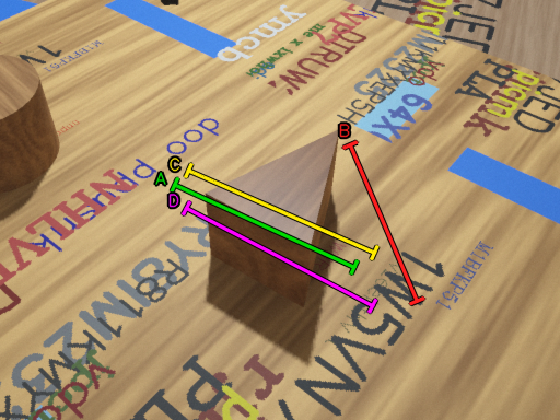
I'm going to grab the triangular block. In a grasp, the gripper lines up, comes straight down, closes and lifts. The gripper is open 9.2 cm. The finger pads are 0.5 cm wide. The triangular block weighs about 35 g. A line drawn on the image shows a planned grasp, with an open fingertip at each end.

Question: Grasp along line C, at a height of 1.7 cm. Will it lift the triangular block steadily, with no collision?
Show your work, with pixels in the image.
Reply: Open fingertips: (188, 170) and (374, 252)
Way in: clear.
The fingers overlap it by 2.2 cm from their tips.
Width at the pads: 3.0 cm
Once gripped, the pads press on it about 20° from head-on.
Weight: about 35 g
Center of mass: (284, 218), 0.4 cm horizontally from the middle of where it's gripped
The pads can hold that.
Answer: Yes.
